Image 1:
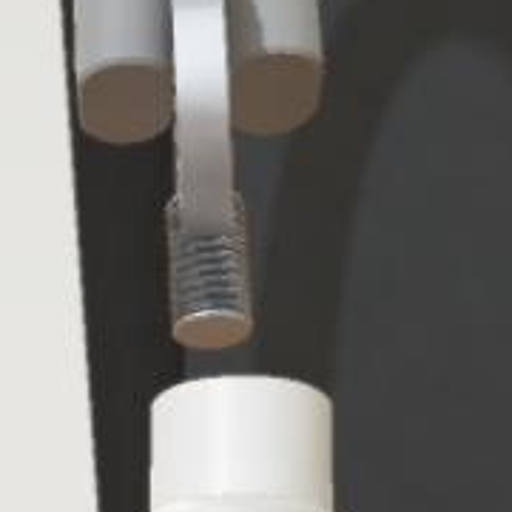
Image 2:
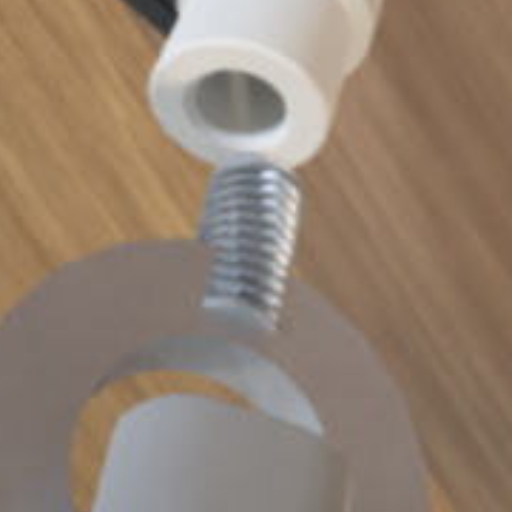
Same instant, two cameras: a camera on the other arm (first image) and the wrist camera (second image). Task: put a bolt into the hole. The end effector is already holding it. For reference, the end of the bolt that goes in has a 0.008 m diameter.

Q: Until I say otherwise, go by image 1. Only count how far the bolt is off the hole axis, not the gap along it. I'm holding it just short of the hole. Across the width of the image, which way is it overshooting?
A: To the left.

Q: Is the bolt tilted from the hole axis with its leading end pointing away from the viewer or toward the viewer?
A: toward

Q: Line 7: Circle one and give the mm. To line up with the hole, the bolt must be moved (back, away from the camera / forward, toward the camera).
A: Forward, toward the camera, 3.3 mm

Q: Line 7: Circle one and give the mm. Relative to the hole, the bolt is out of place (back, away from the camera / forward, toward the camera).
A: Back, away from the camera, 3.3 mm

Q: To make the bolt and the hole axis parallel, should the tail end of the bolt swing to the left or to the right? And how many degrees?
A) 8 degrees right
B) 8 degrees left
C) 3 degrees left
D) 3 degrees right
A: D

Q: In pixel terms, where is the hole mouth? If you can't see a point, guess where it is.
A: [240, 403]

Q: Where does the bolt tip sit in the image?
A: [212, 332]

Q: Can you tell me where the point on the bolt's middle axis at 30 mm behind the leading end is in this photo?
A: [197, 71]

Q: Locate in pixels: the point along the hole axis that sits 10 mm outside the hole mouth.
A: [240, 303]

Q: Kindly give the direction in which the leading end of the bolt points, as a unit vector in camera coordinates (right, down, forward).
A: [0.01, 0.94, -0.33]

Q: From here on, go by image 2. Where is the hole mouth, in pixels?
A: [237, 110]

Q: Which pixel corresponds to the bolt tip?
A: [257, 184]

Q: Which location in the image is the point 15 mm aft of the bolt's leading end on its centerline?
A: [223, 347]

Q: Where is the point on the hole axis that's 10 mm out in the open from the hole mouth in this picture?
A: [203, 200]

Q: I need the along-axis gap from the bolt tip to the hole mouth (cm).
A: 0.83 cm

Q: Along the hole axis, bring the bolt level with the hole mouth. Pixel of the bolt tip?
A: [283, 110]

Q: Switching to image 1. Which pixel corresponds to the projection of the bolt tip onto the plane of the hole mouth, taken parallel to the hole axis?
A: [212, 414]
